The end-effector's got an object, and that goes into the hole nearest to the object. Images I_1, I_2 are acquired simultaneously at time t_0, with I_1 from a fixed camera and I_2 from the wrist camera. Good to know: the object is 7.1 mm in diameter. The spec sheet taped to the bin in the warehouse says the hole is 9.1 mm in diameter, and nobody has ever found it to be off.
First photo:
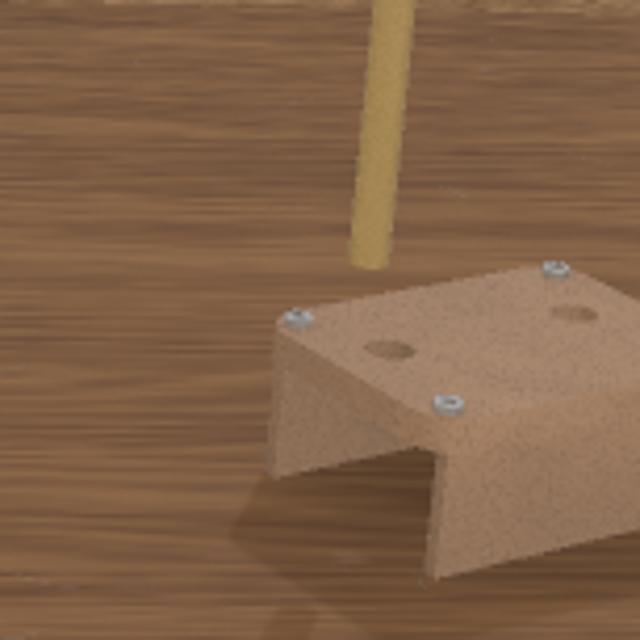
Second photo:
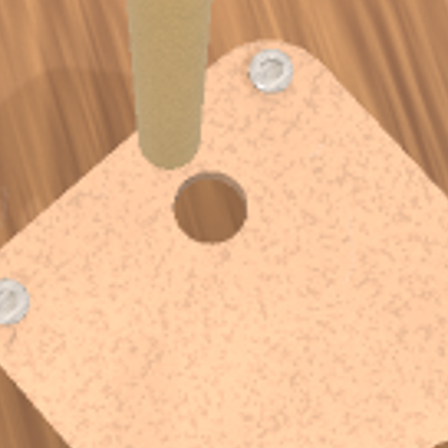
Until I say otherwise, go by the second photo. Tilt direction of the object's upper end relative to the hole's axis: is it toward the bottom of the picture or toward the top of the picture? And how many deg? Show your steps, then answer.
Tip at (169, 138)
50 mm back along its center line: (169, 37)
If it were straight, that would be at (169, 37)
The difference has a component of 0.0 px toward the top of the picture
At about 10.68 px/mm, that's 0.0 / 10.68 = 0.0 mm
Its upper end leans asin(0.0 / 50) = 0° that way
Answer: 0 degrees

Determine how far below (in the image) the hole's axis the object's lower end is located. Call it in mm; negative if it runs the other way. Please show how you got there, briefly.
Tip at (169, 138), hole at (210, 207)
Gap along the axis ≈ 18.0 mm
Pushed straight in, it lands at (169, 165)
Its miss has a component of 41.7 px toward the top of the picture
Scale that way ≈ 8.05 px/mm
Offset = 41.7 / 8.05 = 5.2 mm
Answer: -5.2

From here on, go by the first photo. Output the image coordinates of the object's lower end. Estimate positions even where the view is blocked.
(368, 261)

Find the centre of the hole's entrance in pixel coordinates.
(389, 350)

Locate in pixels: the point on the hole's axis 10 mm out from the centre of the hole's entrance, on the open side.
(395, 297)

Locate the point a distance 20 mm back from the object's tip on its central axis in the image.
(379, 153)

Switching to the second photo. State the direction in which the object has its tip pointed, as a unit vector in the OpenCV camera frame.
[0.00, 0.27, 0.96]

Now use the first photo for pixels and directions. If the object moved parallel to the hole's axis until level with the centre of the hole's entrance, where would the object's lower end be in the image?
(359, 357)
